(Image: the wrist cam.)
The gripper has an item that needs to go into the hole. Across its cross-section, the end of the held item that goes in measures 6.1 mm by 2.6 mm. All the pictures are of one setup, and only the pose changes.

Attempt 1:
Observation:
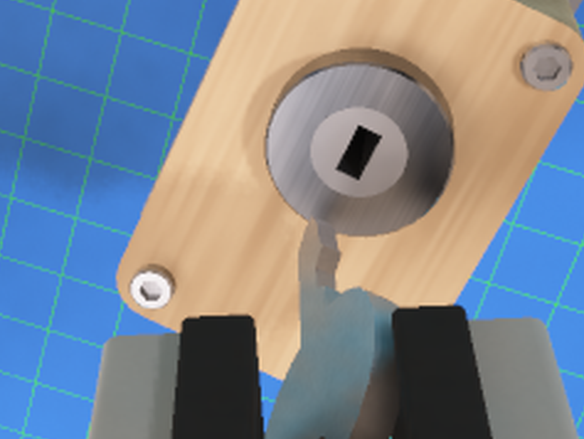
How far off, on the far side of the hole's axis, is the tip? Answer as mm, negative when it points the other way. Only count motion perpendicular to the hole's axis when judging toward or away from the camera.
10
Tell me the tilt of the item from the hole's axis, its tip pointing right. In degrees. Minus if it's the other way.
-8
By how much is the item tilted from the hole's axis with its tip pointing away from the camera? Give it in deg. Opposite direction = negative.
-4

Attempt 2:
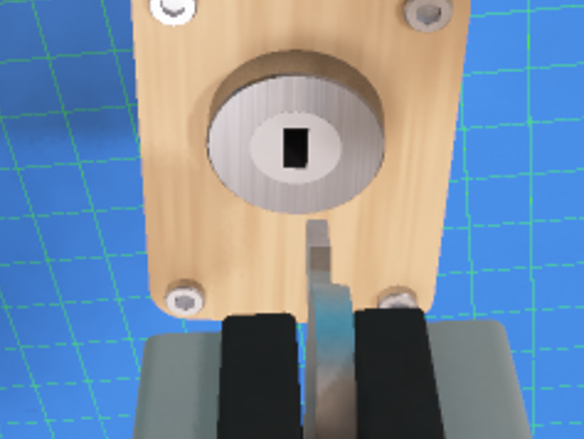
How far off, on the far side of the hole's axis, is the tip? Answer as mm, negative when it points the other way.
3
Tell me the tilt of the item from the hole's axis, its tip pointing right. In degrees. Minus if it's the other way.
-2
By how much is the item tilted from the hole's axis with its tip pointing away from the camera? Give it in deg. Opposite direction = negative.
10
